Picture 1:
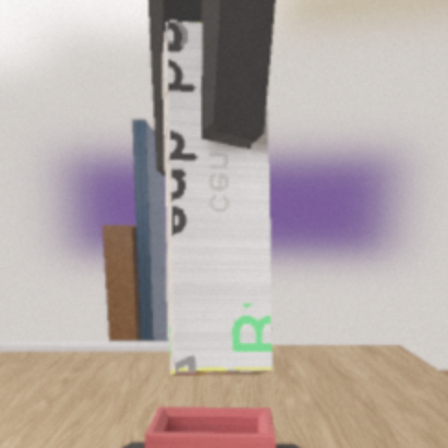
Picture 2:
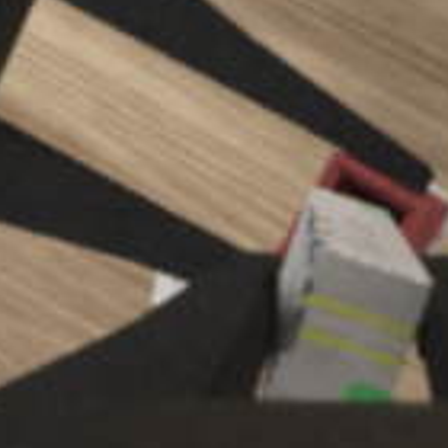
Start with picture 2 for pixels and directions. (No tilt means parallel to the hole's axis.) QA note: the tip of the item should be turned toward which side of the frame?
Right
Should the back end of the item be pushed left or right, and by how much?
Left, 15°
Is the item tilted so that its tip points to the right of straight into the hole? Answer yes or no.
no
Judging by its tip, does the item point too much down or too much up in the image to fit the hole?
up
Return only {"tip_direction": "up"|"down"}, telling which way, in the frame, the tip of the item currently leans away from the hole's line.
{"tip_direction": "up"}
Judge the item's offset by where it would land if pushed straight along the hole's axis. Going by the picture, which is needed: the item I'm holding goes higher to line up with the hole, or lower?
higher
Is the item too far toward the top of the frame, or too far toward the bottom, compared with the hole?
Too far toward the bottom
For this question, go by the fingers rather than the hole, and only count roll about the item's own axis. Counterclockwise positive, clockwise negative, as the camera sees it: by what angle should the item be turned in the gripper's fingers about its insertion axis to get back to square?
19°
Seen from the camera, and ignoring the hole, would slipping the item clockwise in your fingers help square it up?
No
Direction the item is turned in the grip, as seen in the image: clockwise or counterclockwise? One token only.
clockwise
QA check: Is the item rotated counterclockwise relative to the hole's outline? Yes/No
Yes
